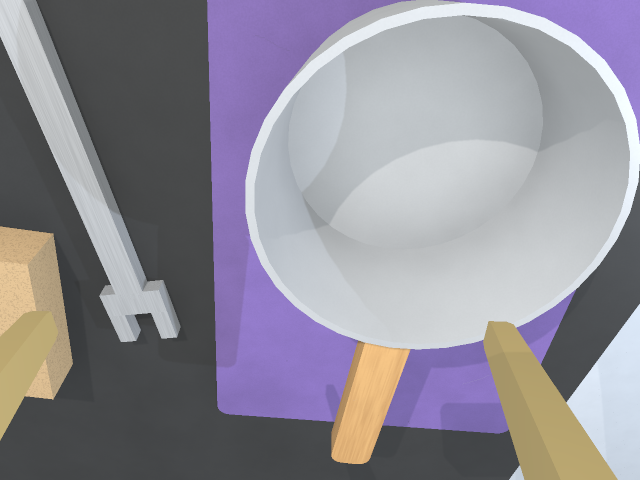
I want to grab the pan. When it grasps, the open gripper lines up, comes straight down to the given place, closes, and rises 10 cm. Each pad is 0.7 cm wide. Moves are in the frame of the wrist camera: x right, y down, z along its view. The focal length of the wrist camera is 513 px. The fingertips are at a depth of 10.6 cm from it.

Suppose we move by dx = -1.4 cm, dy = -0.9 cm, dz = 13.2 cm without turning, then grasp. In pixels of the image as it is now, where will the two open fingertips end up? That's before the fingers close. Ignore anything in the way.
(171, 258) and (363, 262)

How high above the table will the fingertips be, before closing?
4.5 cm

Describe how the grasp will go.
It swings in the fingers, since they grip too far from its center of mass.
